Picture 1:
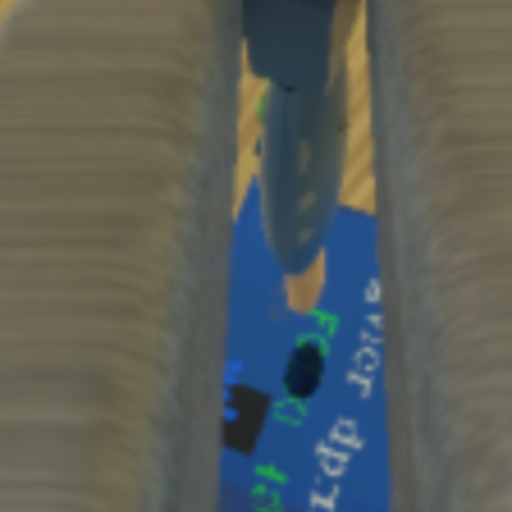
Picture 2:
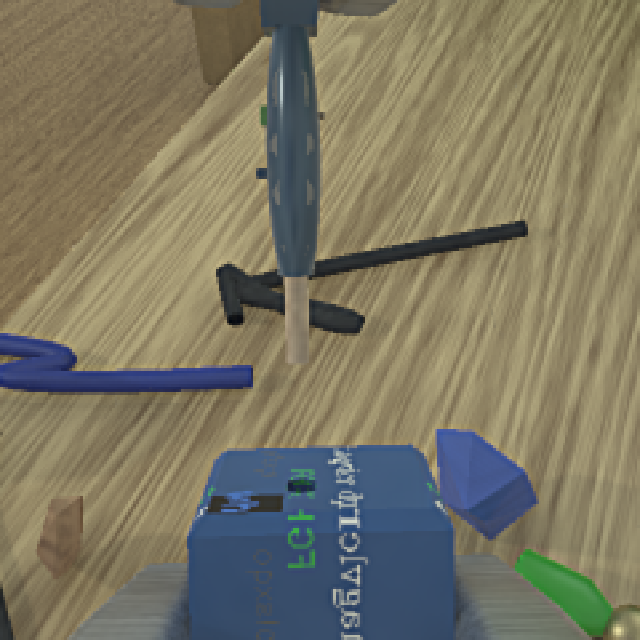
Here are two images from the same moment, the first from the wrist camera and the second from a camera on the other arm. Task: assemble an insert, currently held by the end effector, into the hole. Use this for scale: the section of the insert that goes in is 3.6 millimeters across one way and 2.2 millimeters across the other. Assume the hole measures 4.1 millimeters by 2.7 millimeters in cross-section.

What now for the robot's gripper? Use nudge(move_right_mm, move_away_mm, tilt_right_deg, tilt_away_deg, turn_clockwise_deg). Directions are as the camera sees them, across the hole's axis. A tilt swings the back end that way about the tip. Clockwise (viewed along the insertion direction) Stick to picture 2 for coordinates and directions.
nudge(0.0, -0.2, 0, 0, 0)
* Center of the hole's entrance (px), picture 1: (304, 370)
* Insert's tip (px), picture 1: (305, 289)
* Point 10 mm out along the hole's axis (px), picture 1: (304, 305)
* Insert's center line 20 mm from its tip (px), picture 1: (305, 133)
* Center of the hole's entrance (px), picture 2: (301, 485)
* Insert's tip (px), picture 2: (298, 360)
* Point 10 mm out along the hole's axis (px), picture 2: (298, 381)
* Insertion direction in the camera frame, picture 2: [0.02, 0.99, 0.13]
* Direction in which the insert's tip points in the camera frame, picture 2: [0.02, 0.99, 0.13]
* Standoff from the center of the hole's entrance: 11.9 mm
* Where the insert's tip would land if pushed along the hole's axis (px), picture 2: (301, 484)
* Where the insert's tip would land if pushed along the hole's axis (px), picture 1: (305, 367)
